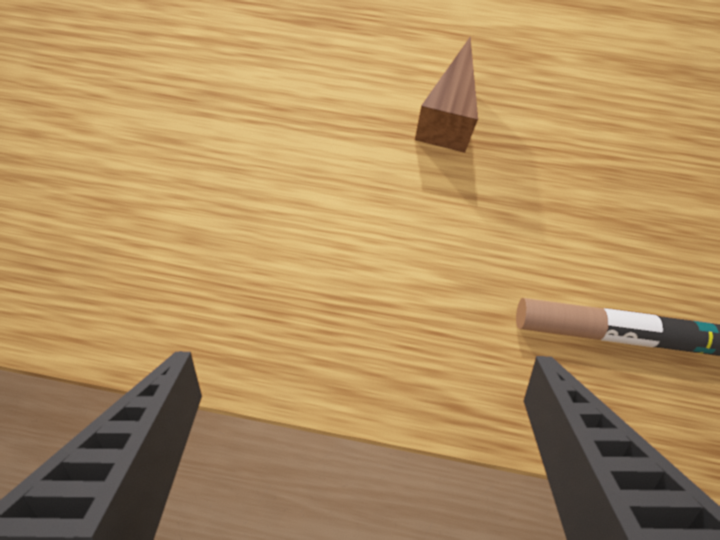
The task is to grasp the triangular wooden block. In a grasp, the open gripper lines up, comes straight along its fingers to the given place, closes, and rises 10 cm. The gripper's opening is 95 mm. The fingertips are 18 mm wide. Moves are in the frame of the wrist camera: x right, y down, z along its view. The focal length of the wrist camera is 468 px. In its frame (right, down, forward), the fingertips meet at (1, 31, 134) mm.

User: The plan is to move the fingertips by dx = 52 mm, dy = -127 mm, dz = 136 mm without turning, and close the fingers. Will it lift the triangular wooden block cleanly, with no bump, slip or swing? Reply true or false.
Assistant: true

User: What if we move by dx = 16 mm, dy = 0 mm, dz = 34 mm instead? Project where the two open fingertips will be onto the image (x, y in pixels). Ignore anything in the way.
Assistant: (274, 353) and (538, 356)
